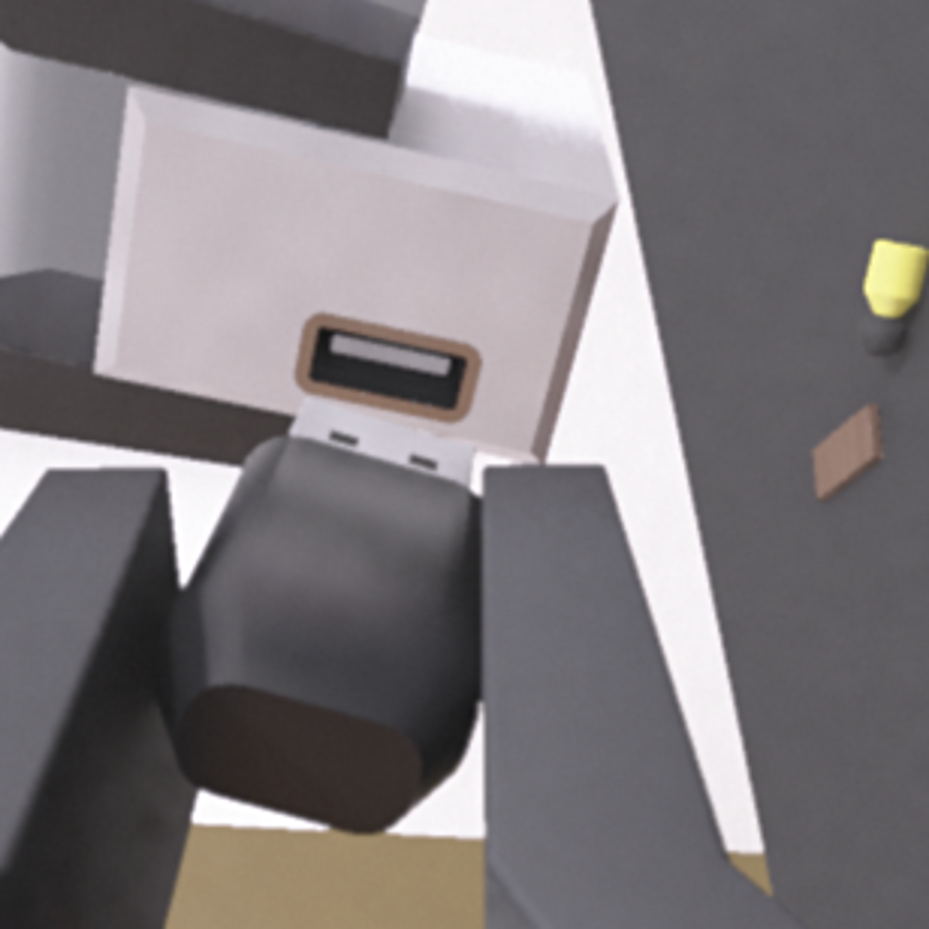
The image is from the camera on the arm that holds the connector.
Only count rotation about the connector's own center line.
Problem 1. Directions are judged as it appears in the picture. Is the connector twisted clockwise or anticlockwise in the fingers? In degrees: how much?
17° clockwise
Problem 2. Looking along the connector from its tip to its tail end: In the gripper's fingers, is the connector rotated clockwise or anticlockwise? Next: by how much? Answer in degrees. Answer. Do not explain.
17° anticlockwise
